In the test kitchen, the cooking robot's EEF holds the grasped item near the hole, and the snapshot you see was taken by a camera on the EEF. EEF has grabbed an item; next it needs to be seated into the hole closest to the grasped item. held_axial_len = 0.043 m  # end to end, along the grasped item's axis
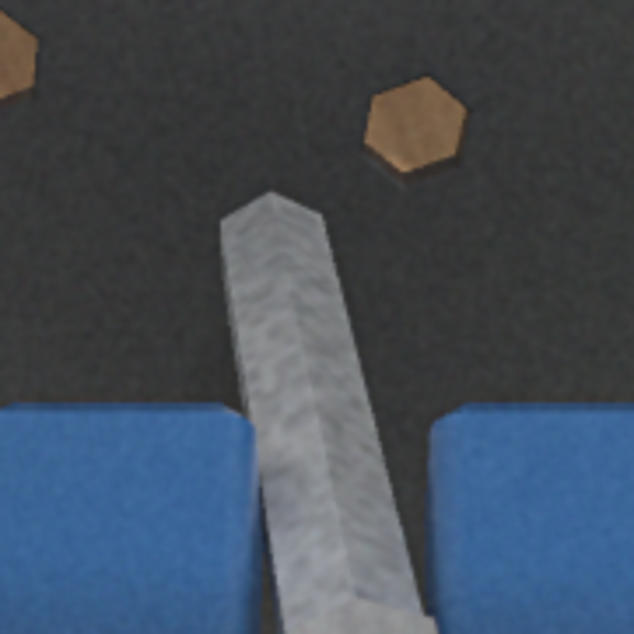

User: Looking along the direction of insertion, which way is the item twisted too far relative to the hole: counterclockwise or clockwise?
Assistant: counterclockwise

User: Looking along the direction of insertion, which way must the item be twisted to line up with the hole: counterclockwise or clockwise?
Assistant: clockwise

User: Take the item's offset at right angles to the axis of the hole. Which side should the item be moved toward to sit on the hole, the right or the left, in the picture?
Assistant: right

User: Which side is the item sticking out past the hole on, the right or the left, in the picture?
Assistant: left

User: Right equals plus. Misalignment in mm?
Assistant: -9.8 mm

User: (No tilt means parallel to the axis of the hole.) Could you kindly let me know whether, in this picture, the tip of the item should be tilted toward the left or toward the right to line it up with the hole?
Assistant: The tip should be tilted toward the right.

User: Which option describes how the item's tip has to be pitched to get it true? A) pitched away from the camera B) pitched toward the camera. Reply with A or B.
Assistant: A

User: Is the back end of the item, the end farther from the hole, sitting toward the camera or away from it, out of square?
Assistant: Away from it

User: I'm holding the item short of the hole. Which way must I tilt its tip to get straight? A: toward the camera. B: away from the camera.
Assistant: B
